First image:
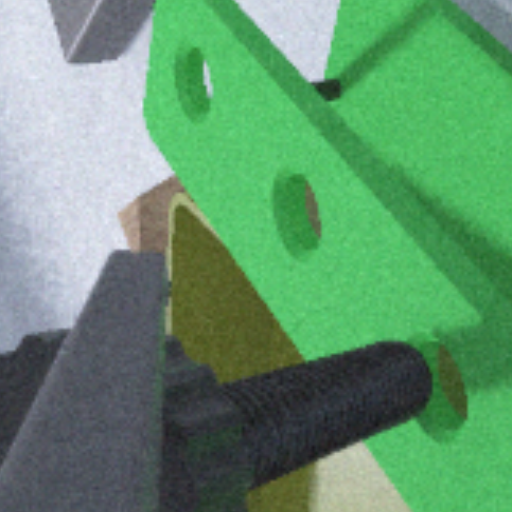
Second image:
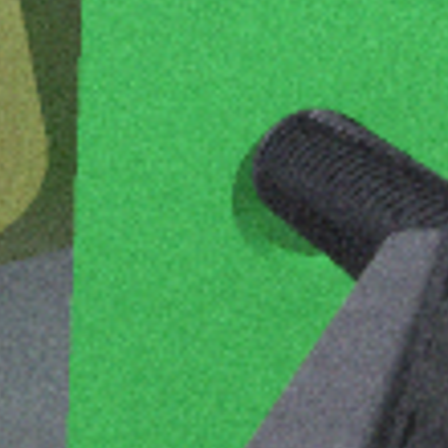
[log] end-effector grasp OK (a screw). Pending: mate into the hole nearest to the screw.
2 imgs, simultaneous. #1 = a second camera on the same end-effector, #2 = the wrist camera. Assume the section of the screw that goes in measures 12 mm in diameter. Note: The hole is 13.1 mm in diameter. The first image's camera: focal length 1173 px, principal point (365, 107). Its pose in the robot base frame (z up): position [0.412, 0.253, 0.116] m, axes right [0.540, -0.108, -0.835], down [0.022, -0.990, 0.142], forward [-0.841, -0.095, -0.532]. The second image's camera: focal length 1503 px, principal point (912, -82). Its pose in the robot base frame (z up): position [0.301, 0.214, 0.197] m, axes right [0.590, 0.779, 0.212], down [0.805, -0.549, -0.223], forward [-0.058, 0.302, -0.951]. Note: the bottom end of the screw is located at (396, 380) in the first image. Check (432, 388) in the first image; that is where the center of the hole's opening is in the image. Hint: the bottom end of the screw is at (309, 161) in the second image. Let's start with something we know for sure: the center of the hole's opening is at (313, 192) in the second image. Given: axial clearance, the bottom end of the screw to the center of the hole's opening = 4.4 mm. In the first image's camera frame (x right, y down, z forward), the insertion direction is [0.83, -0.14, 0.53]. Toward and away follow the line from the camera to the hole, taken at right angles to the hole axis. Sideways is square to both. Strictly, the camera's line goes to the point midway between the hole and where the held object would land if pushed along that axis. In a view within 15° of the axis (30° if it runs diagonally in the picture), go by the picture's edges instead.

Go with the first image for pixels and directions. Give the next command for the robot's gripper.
Tilt the screw's back end 34° to the far side, pivoting on its tip. Shift the screw 2.6 mm toward the bottom of the picture and 1.5 mm to the near side. Then slide it straight in.
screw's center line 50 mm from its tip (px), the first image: (197, 449)
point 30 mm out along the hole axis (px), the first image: (244, 451)
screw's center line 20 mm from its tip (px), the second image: (380, 214)
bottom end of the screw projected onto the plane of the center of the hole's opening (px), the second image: (316, 164)
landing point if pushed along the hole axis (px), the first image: (421, 372)
